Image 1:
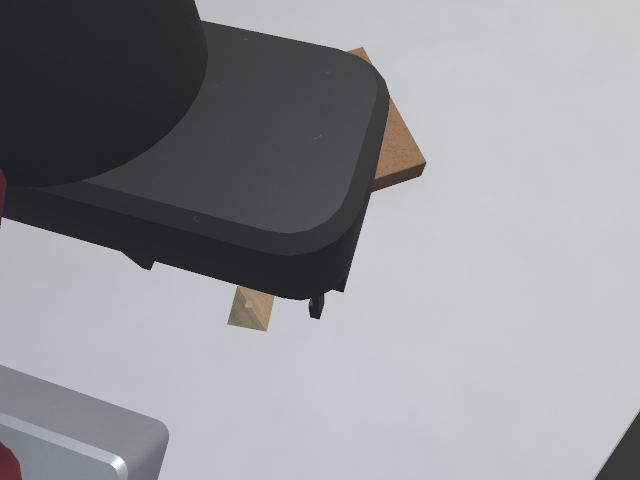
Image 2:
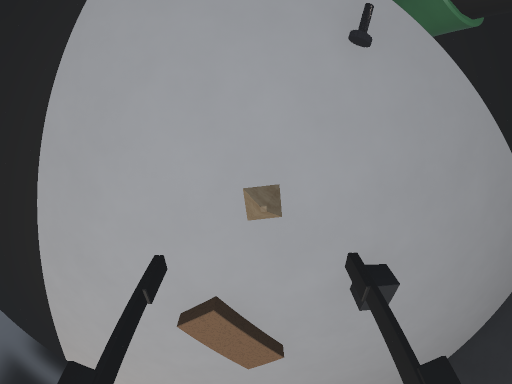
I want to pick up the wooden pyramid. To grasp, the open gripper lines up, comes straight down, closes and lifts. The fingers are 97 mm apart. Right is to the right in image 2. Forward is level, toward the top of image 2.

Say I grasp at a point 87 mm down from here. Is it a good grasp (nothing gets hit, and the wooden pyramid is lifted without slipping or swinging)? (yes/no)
no
